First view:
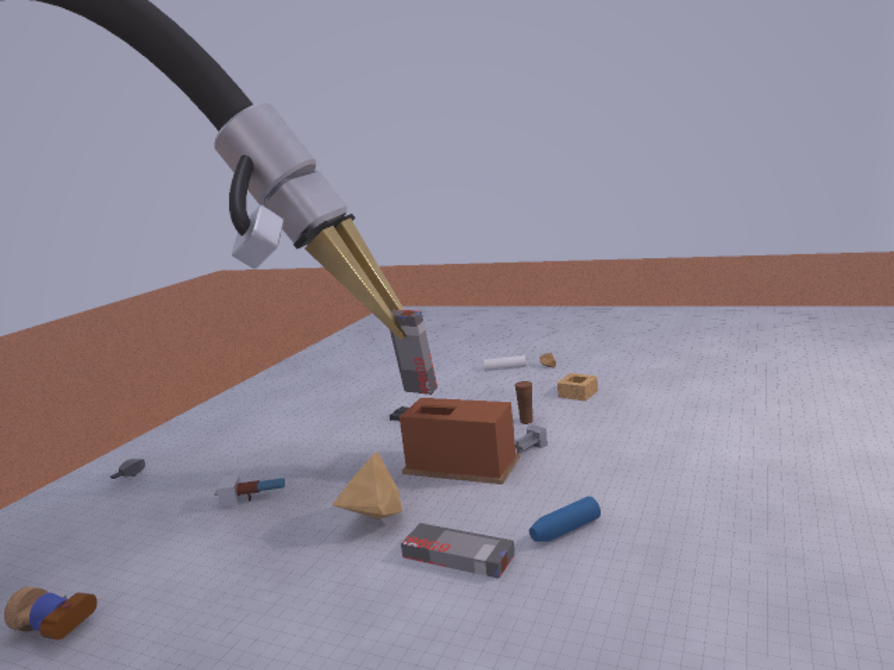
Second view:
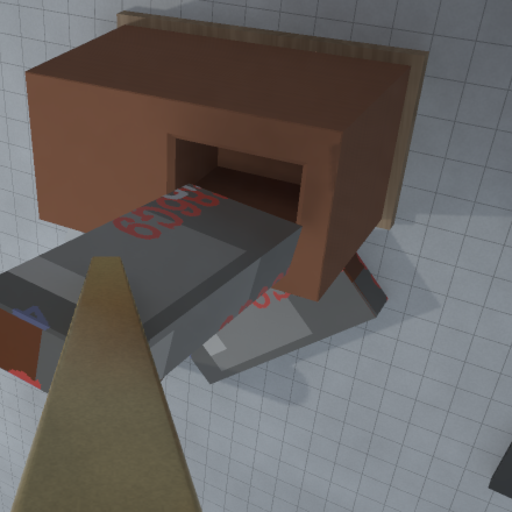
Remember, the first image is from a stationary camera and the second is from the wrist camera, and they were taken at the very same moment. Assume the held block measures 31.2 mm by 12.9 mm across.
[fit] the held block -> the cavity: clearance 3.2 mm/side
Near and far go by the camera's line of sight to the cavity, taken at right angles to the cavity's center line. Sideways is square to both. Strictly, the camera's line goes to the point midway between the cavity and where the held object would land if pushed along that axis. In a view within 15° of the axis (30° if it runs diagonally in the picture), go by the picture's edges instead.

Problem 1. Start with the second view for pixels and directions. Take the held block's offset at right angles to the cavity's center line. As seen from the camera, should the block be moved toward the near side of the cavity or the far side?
far
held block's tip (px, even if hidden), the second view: (238, 227)
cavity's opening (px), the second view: (231, 186)
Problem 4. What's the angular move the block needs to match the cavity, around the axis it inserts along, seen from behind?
7 degrees counterclockwise
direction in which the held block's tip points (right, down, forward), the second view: [0.54, -0.37, 0.76]
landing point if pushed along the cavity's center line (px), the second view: (271, 195)
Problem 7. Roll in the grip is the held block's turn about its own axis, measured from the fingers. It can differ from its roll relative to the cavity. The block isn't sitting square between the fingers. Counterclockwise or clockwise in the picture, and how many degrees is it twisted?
Clockwise, 7°
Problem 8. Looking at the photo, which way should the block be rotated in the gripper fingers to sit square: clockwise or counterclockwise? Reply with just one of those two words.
counterclockwise
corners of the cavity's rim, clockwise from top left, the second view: (172, 140), (300, 168), (292, 234), (171, 202)
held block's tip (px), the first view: (421, 390)
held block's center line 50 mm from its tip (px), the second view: (137, 291)
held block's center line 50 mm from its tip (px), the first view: (410, 345)
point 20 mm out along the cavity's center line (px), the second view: (197, 216)
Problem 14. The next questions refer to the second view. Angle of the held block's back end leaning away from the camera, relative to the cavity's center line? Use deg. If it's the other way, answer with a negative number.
-8
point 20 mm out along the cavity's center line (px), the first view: (432, 390)
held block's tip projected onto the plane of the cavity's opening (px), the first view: (423, 408)
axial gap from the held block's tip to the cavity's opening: 19.9 mm
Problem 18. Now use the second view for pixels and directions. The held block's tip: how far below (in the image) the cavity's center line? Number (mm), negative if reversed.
9.1
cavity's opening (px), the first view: (434, 409)
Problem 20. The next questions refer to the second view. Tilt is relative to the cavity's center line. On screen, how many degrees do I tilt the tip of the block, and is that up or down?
6°, up
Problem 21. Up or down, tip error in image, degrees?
Down 6°
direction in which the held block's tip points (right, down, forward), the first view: [0.18, 0.89, 0.42]
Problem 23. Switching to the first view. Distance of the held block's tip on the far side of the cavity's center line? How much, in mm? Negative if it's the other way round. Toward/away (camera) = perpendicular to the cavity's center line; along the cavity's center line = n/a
5.2
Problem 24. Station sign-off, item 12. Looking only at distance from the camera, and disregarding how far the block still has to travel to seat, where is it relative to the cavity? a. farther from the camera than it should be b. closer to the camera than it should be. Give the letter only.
a
